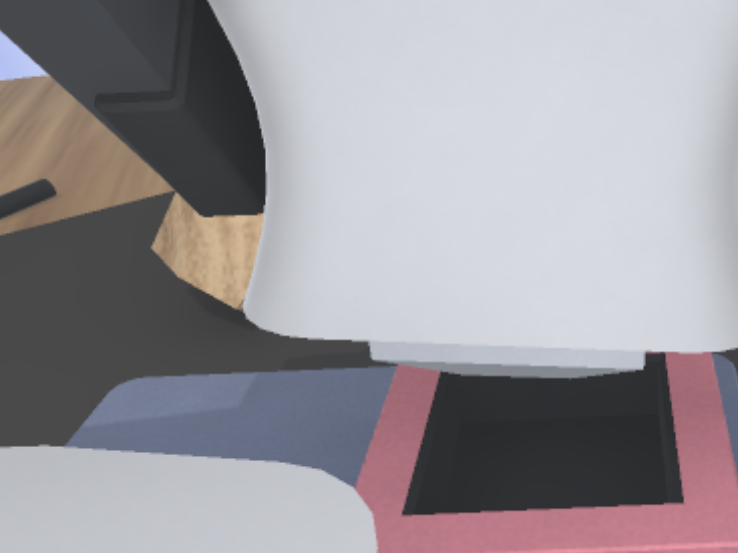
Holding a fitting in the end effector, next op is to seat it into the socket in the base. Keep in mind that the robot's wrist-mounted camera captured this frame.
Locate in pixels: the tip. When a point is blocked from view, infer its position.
(520, 351)
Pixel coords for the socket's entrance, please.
(549, 424)
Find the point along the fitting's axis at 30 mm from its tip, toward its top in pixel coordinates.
(513, 97)
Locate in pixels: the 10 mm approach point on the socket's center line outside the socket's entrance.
(541, 358)
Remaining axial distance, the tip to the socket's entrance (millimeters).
7.7 mm
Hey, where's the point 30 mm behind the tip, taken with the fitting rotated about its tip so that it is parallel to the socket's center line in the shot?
(485, 101)
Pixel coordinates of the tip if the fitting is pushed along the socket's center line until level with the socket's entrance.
(527, 400)
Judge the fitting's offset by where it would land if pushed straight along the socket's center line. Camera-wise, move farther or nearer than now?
Nearer
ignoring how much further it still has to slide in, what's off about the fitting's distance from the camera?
it's too far
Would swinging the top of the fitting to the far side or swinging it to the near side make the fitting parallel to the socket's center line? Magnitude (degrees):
Near side, 3 degrees
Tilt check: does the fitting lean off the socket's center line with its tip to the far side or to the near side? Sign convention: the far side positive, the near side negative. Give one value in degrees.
-3
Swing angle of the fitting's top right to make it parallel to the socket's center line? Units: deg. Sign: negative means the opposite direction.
-6
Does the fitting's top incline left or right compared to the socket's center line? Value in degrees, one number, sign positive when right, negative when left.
+6
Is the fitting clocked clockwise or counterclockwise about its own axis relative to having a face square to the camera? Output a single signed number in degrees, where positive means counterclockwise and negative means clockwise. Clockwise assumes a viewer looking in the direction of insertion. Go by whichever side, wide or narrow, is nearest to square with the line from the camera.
-5
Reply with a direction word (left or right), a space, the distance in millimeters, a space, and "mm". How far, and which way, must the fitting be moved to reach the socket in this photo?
right 2.4 mm
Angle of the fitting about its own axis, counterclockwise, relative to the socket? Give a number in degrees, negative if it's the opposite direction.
0
